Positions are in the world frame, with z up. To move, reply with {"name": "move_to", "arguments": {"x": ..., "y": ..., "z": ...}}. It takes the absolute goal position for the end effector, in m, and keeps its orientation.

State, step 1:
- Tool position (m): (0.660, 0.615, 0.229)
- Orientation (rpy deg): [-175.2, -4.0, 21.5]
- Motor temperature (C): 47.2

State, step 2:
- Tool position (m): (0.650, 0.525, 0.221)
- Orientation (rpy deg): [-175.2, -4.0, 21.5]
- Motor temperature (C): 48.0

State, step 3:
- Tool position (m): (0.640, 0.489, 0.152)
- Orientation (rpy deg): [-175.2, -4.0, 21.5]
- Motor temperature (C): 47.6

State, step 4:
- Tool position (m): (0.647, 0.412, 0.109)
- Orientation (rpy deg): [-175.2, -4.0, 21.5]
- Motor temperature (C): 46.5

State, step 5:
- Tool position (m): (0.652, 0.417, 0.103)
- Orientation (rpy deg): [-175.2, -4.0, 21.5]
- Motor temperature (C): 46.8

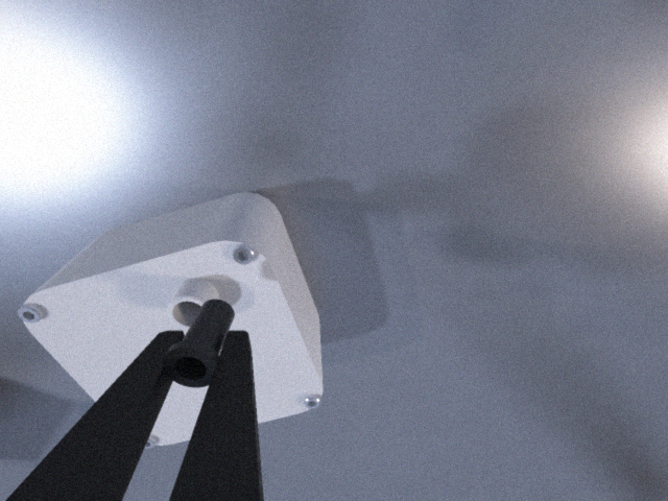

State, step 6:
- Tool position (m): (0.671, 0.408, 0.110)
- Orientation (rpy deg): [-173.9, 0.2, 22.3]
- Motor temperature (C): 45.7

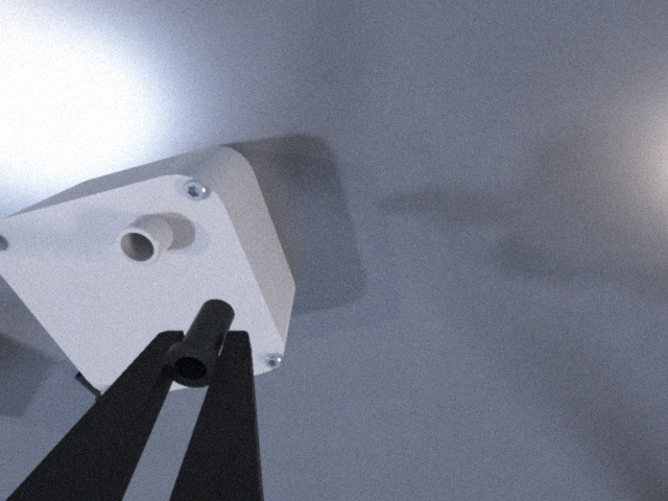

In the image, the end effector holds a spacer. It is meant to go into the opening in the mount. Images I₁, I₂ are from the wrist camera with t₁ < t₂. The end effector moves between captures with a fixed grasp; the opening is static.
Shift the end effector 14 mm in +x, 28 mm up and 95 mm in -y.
{"name": "move_to", "arguments": {"x": 0.685, "y": 0.313, "z": 0.138}}
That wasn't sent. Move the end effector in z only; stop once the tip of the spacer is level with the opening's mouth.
{"name": "move_to", "arguments": {"x": 0.671, "y": 0.408, "z": 0.096}}
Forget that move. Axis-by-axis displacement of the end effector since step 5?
(0.019, -0.009, 0.007)
